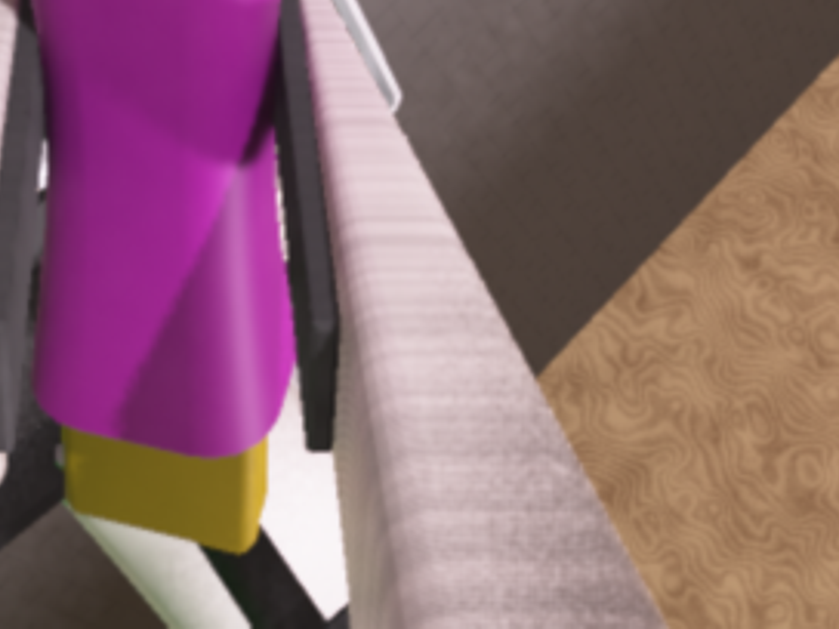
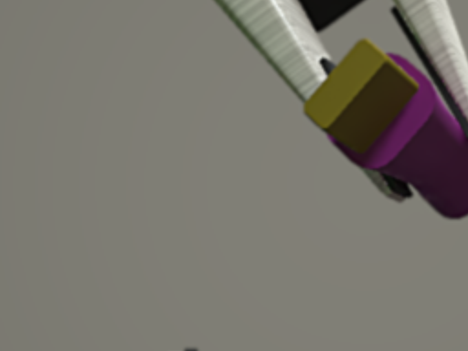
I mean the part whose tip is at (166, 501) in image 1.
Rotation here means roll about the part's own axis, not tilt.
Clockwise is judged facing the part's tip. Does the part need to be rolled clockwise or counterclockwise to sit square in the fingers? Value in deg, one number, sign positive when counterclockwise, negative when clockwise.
-16

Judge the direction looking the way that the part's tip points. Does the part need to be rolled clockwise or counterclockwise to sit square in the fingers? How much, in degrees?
Counterclockwise, 16°
